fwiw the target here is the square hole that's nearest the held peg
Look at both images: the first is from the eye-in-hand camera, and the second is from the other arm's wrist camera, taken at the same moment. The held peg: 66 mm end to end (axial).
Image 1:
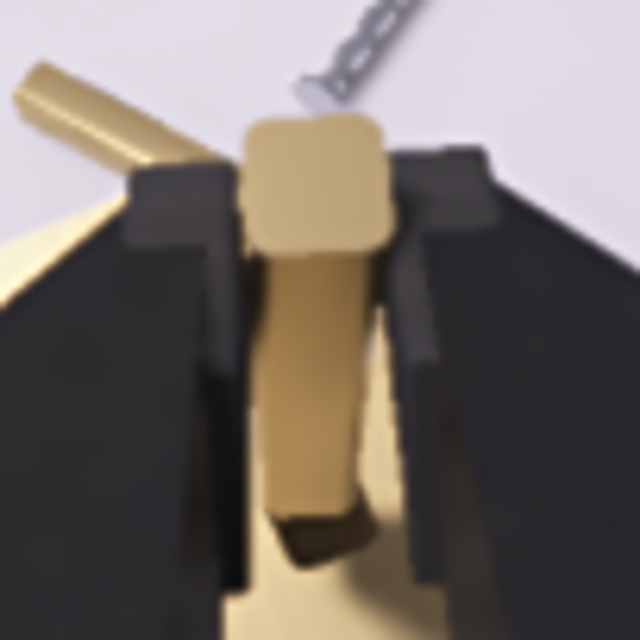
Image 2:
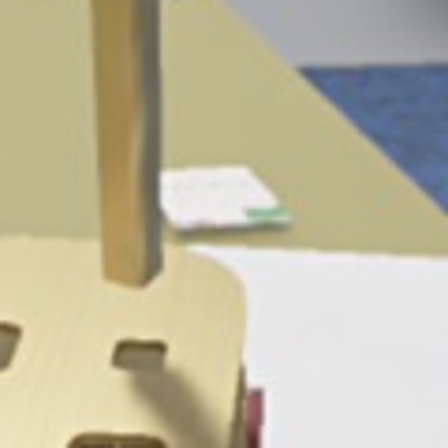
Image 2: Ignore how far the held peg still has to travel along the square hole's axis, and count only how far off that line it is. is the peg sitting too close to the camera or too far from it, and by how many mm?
too far from the camera, 1.3 mm

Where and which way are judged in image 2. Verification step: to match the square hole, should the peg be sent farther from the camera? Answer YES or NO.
NO

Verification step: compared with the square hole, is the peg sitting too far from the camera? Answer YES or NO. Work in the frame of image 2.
YES

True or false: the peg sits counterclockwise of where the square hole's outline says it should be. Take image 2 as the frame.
False.

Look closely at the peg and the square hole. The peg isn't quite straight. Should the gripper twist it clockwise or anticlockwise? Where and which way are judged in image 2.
anticlockwise

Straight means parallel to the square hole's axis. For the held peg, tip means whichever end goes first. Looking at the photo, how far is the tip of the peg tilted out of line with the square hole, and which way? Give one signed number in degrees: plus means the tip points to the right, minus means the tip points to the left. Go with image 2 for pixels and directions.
-2°
